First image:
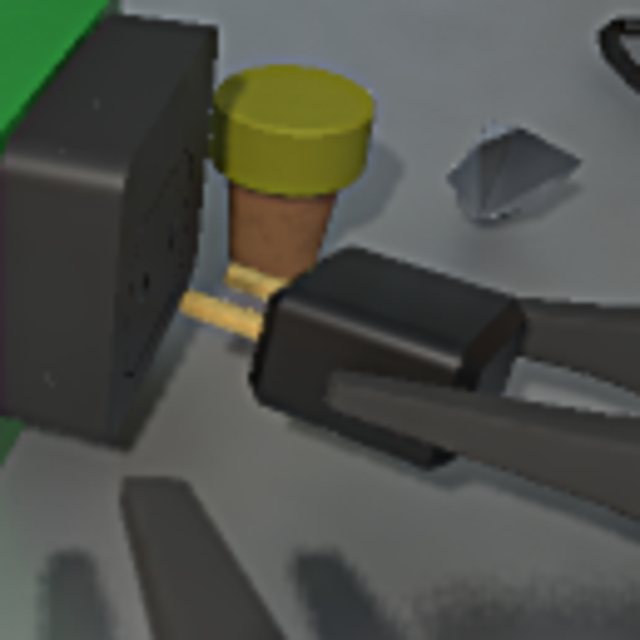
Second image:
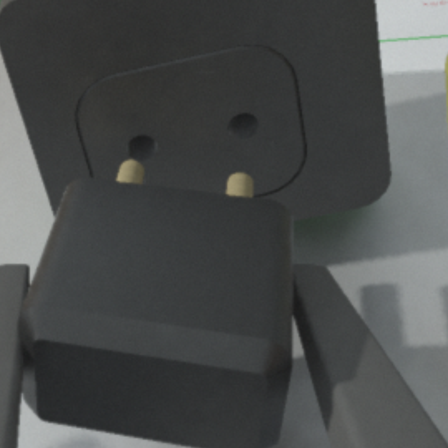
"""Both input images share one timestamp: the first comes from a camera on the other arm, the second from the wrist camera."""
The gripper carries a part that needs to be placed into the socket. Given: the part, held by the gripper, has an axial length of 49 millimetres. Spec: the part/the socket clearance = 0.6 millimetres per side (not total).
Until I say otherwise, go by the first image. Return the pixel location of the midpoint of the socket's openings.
(159, 261)

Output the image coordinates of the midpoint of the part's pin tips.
(206, 286)

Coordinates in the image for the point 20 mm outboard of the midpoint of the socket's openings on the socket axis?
(271, 284)

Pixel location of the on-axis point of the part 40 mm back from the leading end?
(434, 367)

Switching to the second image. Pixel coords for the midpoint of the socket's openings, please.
(192, 137)

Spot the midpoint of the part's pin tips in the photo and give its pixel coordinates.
(186, 175)

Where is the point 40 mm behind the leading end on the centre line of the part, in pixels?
(155, 346)

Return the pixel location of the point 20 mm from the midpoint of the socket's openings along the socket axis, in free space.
(206, 199)

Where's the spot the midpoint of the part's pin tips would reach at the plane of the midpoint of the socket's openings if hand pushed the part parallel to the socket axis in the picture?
(180, 147)

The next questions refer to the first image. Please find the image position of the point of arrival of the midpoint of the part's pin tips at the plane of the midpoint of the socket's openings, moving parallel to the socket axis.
(154, 276)

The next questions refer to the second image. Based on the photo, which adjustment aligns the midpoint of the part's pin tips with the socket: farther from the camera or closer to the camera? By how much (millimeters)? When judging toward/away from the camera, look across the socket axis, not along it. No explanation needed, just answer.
Closer, 1.6 mm

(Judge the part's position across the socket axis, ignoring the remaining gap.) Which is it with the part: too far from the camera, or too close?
Too far from the camera, 1.6 mm.

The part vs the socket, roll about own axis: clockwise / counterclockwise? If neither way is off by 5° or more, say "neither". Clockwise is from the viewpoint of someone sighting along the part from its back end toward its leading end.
Clockwise

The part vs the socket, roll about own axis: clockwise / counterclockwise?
Clockwise

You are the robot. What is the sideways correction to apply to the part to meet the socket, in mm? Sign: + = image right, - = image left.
+2.5 mm

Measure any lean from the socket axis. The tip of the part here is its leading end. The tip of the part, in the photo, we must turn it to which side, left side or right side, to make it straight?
left

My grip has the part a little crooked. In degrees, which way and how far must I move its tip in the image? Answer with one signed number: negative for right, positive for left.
12°

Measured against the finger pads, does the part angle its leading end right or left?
Right

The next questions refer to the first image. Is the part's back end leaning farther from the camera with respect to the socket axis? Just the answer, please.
No
